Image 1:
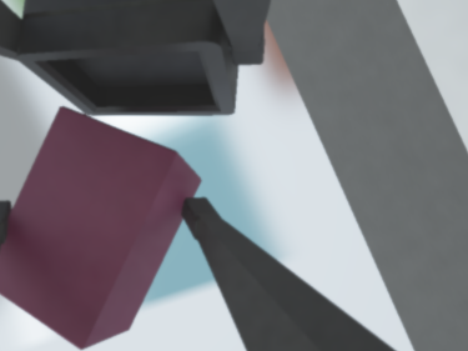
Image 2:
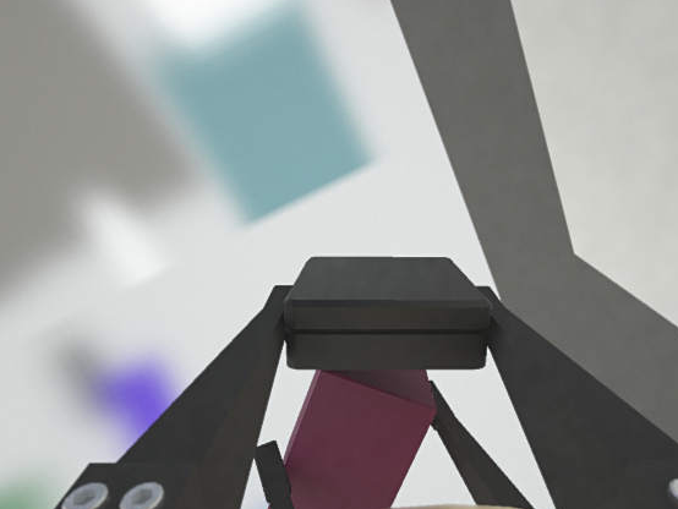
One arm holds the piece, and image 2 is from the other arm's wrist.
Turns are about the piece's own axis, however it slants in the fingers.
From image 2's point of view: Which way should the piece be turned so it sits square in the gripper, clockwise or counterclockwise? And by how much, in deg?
Counterclockwise, 29 degrees
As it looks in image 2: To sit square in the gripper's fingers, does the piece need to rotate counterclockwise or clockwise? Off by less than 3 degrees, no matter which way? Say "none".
Counterclockwise
